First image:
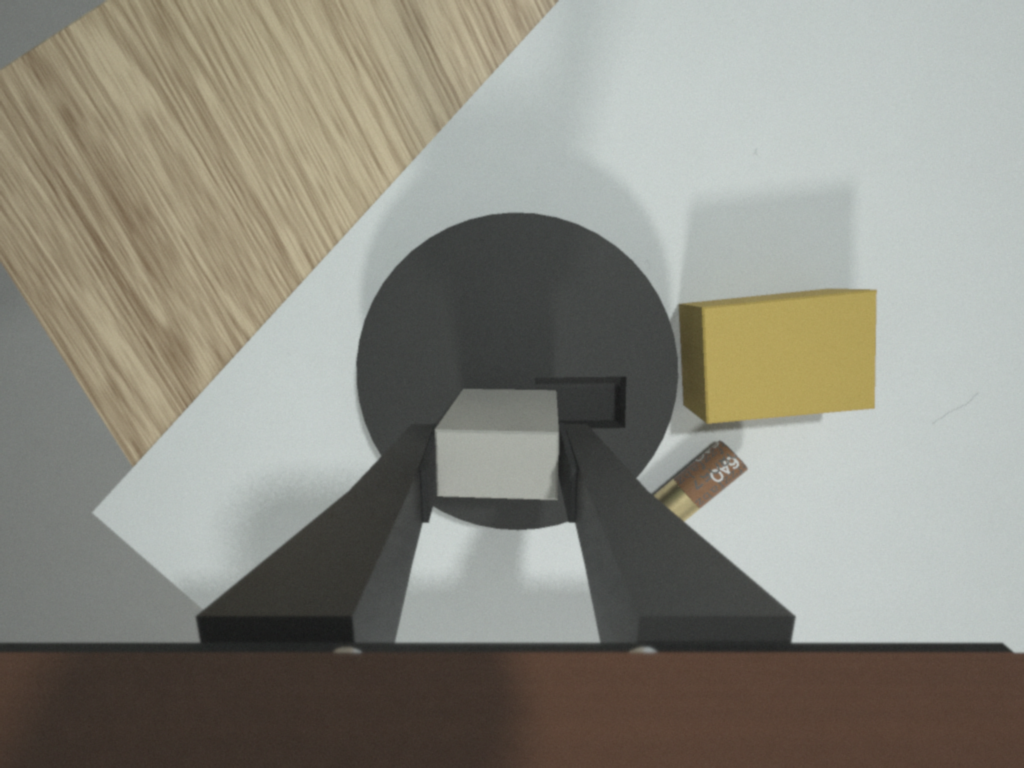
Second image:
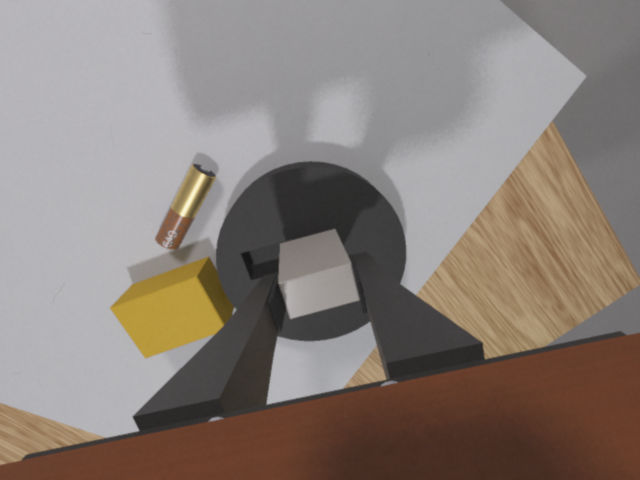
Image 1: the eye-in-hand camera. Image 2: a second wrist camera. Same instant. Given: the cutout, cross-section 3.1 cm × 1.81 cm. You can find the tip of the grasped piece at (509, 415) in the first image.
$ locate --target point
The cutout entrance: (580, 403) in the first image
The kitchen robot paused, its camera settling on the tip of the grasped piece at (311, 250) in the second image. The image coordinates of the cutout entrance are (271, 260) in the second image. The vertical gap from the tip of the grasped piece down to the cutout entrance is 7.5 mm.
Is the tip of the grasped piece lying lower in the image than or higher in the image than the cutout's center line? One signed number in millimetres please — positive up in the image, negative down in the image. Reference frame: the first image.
-2.7

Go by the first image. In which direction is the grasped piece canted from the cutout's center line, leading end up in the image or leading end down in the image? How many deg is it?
Up, 1 degree

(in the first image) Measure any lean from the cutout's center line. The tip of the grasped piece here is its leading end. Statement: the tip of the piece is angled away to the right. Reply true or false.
true
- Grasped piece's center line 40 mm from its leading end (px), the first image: (499, 454)
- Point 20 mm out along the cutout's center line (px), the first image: (586, 416)
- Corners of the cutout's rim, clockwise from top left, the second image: (240, 253), (293, 238), (302, 266), (251, 280)
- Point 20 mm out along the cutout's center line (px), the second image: (268, 276)
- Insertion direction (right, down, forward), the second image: [-0.06, -0.36, 0.93]
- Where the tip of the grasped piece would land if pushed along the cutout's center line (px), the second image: (311, 245)
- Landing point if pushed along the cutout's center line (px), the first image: (510, 410)
